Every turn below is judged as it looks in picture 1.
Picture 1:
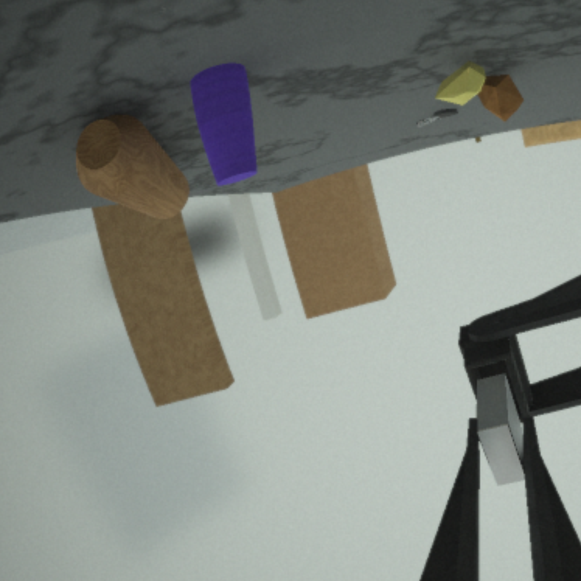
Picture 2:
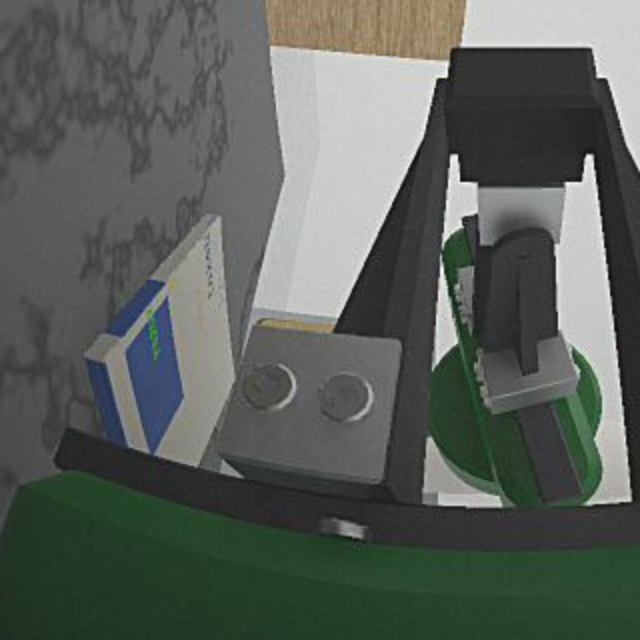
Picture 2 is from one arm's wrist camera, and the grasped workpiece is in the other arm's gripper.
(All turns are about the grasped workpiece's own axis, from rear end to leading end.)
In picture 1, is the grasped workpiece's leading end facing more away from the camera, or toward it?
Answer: away
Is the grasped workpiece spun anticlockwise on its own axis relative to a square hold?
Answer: yes
